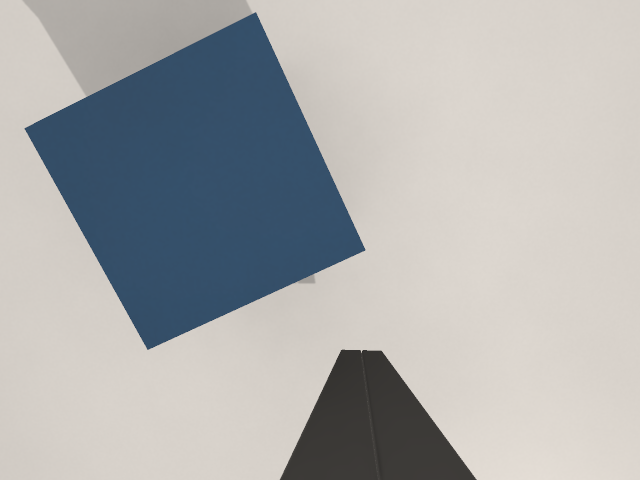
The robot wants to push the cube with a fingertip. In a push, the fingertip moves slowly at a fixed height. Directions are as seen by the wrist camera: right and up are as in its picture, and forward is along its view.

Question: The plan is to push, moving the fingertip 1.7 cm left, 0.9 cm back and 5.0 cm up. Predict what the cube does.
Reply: It slides, and turns counterclockwise by about 35° (seen from above).

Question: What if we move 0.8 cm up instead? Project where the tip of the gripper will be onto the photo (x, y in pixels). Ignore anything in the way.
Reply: (358, 340)

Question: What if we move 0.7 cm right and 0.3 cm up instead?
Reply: (390, 365)

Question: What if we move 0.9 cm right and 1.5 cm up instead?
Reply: (401, 309)
